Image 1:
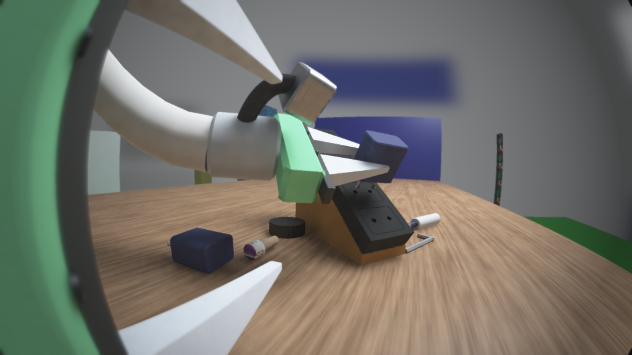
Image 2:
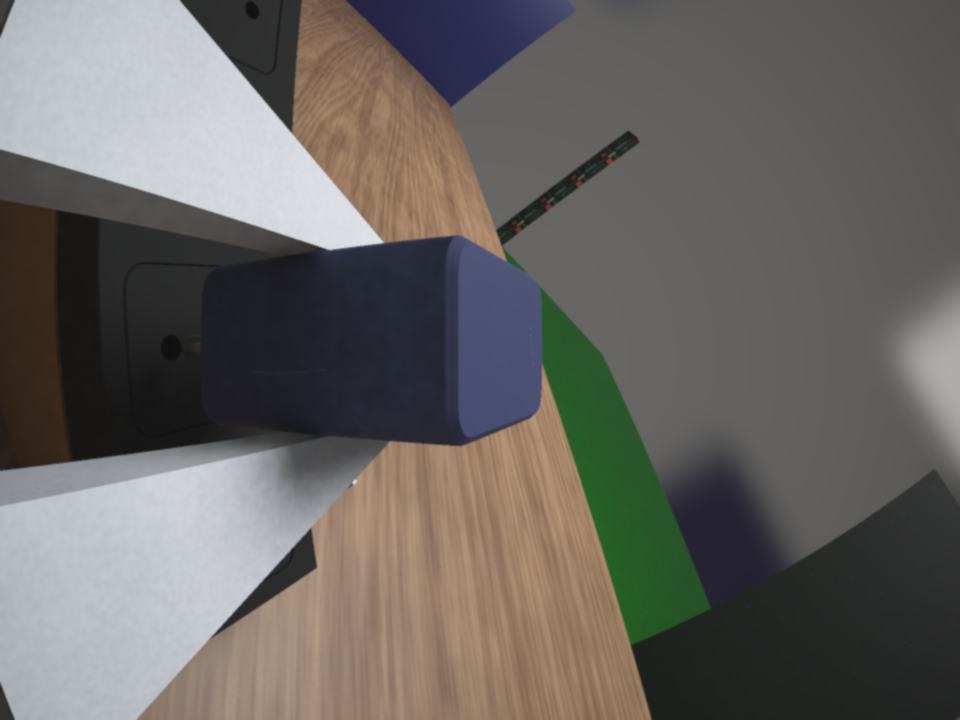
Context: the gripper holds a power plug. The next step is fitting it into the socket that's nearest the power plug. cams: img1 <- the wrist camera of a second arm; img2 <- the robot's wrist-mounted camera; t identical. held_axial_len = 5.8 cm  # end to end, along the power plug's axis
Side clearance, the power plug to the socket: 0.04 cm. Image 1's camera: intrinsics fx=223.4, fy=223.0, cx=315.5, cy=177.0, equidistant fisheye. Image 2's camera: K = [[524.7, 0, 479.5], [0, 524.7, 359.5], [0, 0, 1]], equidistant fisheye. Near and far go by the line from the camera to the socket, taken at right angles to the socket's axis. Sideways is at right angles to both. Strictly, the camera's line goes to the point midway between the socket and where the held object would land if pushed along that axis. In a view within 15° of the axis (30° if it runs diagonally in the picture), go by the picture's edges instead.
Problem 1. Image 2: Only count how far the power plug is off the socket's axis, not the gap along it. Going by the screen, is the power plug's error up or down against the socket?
The error is down on the screen.
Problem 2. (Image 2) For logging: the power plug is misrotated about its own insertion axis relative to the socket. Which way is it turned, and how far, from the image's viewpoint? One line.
clockwise 6 degrees
